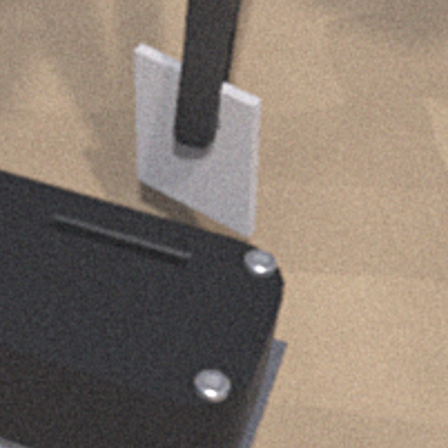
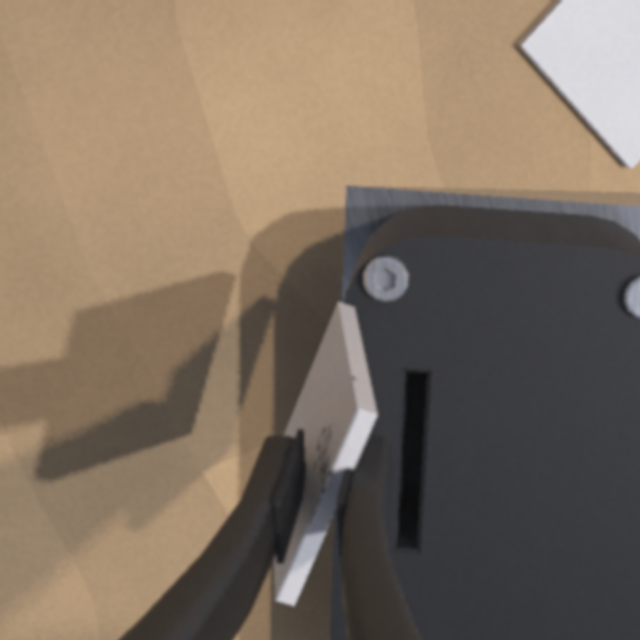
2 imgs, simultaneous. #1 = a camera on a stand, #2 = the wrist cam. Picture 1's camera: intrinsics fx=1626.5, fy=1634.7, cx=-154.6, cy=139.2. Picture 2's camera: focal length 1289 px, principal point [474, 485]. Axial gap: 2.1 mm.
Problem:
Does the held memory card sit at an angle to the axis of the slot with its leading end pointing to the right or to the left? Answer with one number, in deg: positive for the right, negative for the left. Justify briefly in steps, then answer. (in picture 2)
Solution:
Leading end at [311, 389]
30 mm back along its center line: [323, 502]
If it were straight, that would be at [278, 477]
The difference has a component of 49.9 px to the right
At about 9.63 px/mm, that's 49.9 / 9.63 = 5.2 mm
Its rear end leans asin(5.2 / 30) = 10° that way, so its leading end points to the left
Answer: -10
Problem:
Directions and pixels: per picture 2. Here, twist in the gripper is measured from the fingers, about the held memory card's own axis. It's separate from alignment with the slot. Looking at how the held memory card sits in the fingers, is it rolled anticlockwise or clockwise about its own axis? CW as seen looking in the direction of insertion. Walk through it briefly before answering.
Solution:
Across its leading end, its midline runs from [303, 386] to [319, 391]
Square in the fingers, that would run from [302, 389] to [319, 388]
So it's rolled about 24° clockwise
Answer: Clockwise
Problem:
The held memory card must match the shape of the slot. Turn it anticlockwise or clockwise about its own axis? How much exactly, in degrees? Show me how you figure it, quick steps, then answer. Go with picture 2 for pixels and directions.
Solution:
Across its leading end, its midline runs from [303, 386] to [319, 391]
Matched to the slot, that would run from [302, 389] to [319, 389]
So it's rolled about 19° clockwise
Answer: 19 degrees anticlockwise
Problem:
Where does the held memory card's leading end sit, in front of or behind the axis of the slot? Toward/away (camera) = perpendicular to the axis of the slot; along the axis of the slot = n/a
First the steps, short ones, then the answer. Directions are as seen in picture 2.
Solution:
Picture 2: leading end at [311, 389], slot at [411, 463]
Picture 1: leading end at [195, 204], slot at [118, 240]
Let g be the gap along the axis, d the offset away from picture 2's camera, and s the offset to the right in picture 2
s ≈ -14.6 mm
In picture 2 it looks -7.8 mm out along the axis: 0.36 g + 0.93 d + 0.11 s = -7.8
In picture 1 it looks 8.5 mm out along the axis: 0.76 g + 0.25 d - 0.6 s = 8.5
Solving: g = 2.1 mm, d = -7.5 mm
Answer: In front
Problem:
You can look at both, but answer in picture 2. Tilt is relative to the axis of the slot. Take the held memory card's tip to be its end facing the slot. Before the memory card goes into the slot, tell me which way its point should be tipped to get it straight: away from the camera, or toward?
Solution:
Away
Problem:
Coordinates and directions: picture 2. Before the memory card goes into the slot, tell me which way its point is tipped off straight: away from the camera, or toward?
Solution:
Toward
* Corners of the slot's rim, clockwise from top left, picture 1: [55, 216], [188, 256], [184, 266], [50, 225]
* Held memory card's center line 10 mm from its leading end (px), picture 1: [195, 166]
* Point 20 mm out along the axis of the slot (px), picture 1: [131, 152]
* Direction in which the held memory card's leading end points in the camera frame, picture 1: [0.14, 0.71, 0.69]
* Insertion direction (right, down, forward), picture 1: [-0.01, 0.79, 0.61]
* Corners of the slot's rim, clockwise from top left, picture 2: [404, 372], [427, 373], [417, 550], [395, 549]
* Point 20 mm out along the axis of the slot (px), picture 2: [403, 526]
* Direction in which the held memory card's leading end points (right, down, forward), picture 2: [-0.15, -0.46, 0.87]
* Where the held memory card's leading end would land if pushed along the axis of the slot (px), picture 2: [313, 383]
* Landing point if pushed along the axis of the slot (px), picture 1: [193, 213]
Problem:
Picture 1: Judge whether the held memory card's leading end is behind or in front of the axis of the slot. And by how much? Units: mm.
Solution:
10.9 mm behind
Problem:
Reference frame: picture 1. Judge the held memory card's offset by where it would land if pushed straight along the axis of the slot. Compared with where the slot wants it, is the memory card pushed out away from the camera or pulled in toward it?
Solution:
Pushed out
